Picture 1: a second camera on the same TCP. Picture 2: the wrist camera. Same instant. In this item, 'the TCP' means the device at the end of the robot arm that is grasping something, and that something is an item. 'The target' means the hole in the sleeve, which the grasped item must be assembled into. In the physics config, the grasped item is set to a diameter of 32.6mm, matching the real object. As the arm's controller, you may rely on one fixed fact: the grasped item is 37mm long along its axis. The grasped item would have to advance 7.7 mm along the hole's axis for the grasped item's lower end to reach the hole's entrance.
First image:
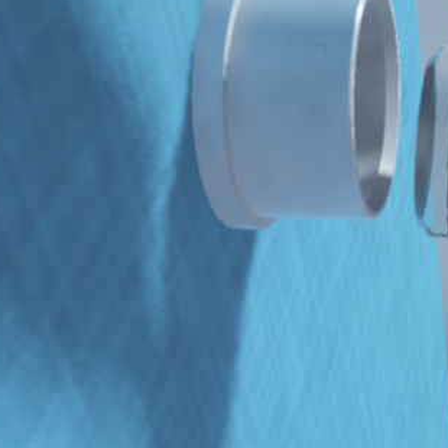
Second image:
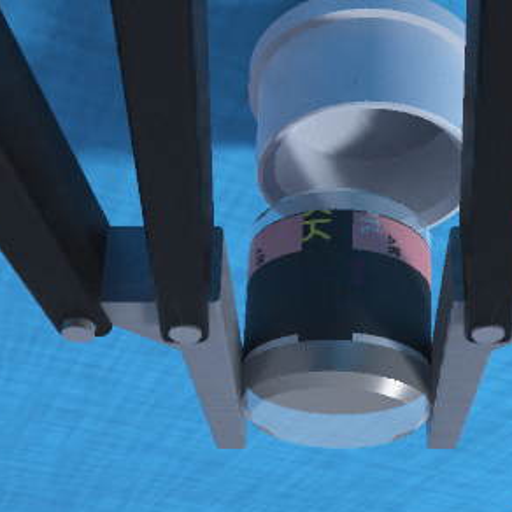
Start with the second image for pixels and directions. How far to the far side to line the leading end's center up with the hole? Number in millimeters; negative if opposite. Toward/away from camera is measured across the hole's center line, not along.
-5.1
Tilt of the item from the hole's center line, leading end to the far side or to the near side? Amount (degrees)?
3.7° to the near side
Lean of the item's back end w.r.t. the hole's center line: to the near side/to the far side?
far side
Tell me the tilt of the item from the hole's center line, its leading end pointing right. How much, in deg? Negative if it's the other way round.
1.2
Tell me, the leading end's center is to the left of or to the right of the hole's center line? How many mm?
4.9 mm left
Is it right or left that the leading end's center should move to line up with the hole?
right
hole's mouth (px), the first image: (378, 99)
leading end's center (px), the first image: (425, 141)
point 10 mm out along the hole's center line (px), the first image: (438, 101)
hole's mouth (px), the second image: (367, 179)
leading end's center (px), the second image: (340, 231)
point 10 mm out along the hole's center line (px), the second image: (367, 225)
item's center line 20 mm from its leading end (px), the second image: (337, 330)
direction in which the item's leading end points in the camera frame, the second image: [0.03, -0.93, 0.36]
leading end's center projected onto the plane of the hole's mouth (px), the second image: (340, 196)
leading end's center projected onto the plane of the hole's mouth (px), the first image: (380, 139)
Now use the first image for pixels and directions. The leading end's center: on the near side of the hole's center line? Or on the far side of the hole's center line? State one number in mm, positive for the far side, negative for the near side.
2.2
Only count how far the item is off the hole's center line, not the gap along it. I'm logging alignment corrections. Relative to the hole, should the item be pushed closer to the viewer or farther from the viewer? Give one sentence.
It should be pushed closer to the viewer.
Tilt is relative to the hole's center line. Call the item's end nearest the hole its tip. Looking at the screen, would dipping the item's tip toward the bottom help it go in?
Yes
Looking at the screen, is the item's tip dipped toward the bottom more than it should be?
No
